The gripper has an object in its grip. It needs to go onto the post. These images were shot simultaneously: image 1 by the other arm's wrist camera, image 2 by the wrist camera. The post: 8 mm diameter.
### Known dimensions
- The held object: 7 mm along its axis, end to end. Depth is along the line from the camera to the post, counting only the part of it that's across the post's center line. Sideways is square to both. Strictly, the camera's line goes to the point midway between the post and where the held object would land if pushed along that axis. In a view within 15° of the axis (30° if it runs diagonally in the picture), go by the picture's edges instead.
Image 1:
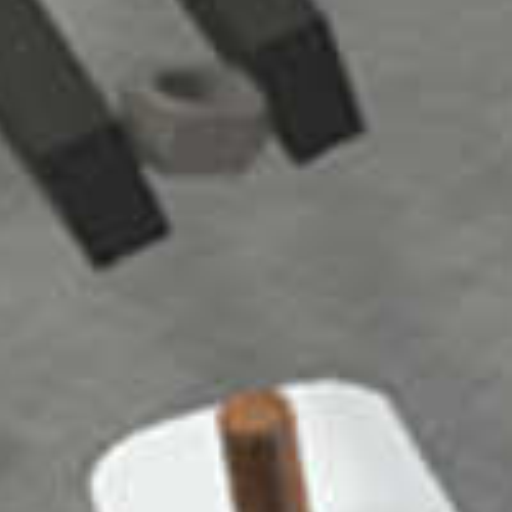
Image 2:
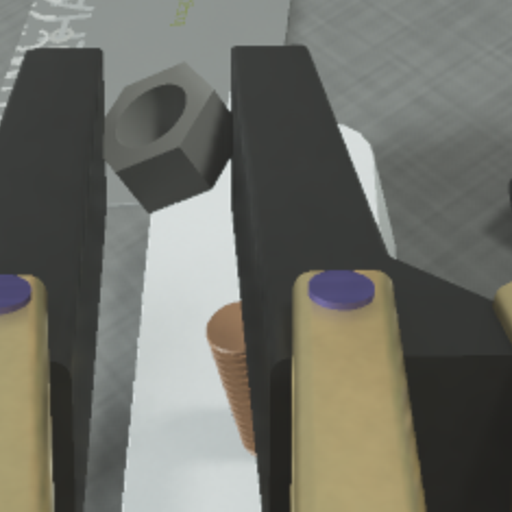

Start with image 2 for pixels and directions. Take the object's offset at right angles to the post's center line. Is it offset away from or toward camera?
Toward

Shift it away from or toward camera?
Away

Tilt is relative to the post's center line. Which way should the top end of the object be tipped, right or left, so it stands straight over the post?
It should be tipped right.

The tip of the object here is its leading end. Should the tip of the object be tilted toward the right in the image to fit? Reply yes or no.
no
